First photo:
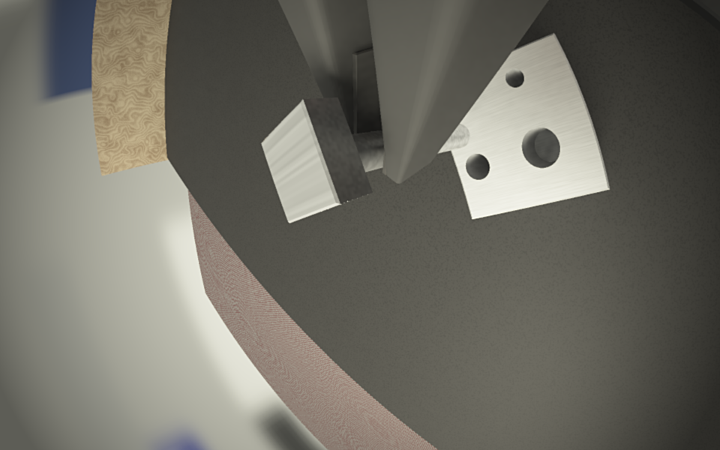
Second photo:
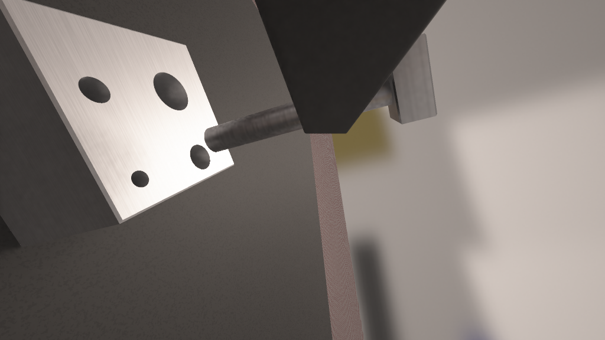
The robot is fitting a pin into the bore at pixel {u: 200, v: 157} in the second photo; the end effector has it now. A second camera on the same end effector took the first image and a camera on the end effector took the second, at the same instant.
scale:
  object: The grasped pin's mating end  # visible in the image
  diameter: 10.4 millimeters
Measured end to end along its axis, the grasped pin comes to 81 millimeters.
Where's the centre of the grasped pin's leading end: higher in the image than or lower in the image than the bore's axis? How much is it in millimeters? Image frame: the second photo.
Higher, 5 mm
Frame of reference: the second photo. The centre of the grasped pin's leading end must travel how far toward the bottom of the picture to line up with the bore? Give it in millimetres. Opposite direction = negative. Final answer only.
5
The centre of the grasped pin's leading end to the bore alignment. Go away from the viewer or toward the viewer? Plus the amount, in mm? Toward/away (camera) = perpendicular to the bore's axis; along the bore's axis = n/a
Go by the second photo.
Away, 15 mm
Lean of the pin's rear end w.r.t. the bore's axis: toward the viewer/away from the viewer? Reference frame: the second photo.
Away
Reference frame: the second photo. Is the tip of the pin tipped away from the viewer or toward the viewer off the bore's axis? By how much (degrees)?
Toward, 2 degrees
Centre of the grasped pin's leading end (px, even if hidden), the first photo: (459,135)
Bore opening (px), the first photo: (477,166)
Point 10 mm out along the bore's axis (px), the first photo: (470,168)
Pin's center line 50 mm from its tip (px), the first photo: (384,148)
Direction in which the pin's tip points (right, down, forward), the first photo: [0.70, -0.31, 0.64]
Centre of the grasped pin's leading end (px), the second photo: (211,140)
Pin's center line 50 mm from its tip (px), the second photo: (327,106)
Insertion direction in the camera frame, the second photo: [-0.91, 0.23, 0.34]
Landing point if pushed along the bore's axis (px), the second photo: (173,153)
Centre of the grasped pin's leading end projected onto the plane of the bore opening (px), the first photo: (477,135)
